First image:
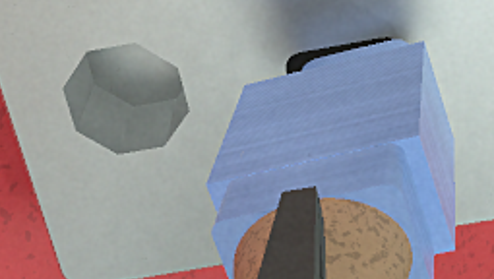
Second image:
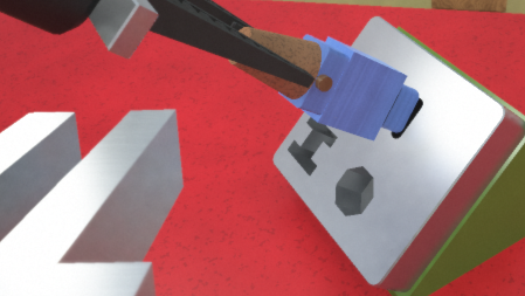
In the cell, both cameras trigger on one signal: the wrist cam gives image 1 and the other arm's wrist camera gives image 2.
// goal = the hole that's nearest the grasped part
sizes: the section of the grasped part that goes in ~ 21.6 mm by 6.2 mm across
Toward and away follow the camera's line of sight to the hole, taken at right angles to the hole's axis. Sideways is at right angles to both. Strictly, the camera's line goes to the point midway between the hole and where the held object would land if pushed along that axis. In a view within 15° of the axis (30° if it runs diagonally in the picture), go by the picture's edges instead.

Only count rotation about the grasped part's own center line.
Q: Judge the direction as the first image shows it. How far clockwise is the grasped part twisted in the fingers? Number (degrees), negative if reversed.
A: -7
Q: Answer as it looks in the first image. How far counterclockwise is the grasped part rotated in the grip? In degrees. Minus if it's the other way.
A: 7
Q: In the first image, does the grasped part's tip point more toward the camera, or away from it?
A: Away
